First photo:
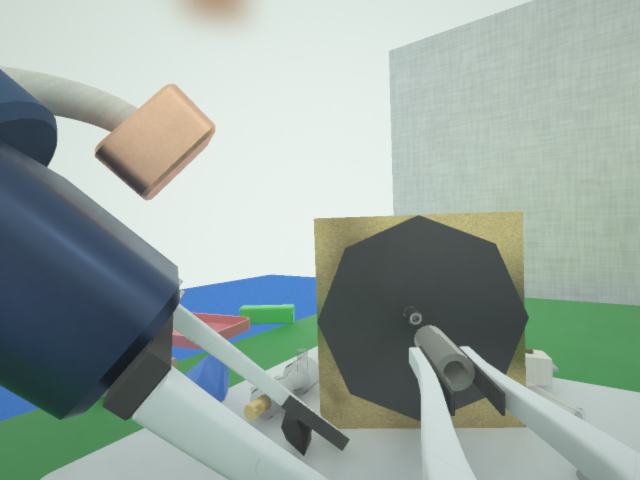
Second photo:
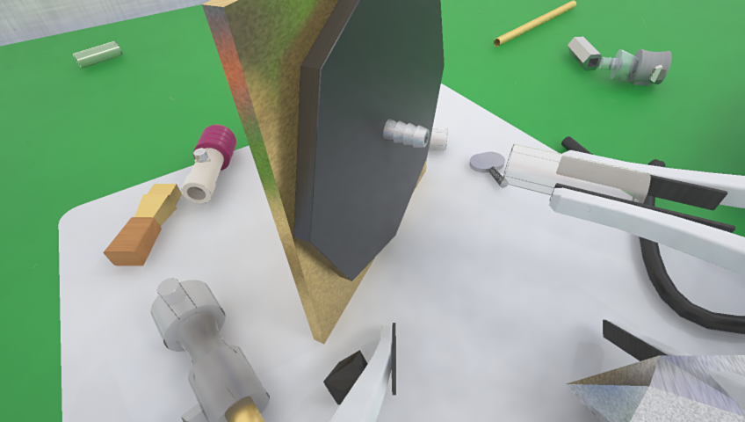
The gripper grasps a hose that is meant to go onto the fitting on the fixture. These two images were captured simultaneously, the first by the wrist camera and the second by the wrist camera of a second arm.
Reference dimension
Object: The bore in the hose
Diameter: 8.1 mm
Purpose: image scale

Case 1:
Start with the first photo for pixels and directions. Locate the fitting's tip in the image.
(415, 318)

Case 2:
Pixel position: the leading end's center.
(429, 339)

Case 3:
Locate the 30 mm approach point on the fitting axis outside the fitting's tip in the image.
(430, 335)

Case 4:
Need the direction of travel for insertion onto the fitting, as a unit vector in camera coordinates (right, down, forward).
[0.05, -0.03, 1.00]

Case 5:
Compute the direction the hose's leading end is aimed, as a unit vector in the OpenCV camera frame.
[0.06, -0.03, 1.00]

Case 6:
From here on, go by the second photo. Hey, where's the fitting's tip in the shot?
(426, 138)

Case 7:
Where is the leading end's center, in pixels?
(507, 163)

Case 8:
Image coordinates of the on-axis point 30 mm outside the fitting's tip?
(517, 158)

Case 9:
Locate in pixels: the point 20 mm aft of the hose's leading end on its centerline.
(575, 179)

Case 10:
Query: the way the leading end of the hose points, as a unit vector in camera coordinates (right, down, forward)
[-0.90, -0.28, 0.34]

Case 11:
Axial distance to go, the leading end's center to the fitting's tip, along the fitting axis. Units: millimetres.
27.5 mm

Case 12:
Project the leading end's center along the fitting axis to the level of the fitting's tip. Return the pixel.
(425, 144)

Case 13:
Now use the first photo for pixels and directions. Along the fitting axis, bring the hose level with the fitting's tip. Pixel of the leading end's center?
(415, 323)

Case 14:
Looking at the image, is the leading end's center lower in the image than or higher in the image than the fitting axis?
lower

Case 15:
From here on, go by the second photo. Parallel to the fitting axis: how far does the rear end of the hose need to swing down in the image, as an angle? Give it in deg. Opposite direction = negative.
0
